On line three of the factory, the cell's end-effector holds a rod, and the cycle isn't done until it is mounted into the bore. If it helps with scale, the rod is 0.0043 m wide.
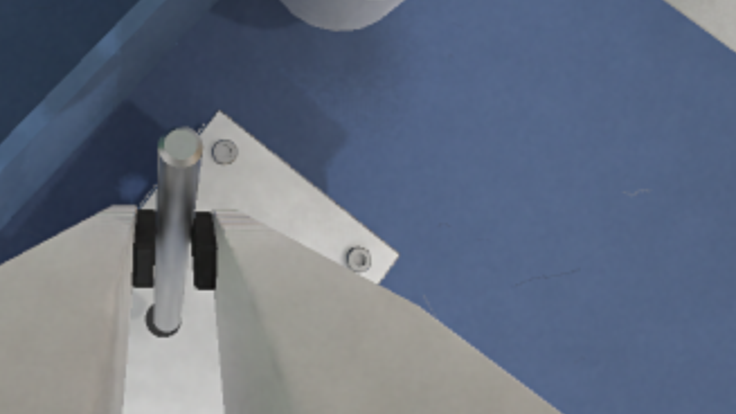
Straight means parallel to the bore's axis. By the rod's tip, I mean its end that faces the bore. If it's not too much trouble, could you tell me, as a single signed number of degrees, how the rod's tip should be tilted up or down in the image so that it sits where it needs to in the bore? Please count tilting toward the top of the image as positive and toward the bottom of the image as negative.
+17°
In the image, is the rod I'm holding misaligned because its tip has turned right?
Yes
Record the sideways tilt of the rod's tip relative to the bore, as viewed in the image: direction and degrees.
Right, 3°
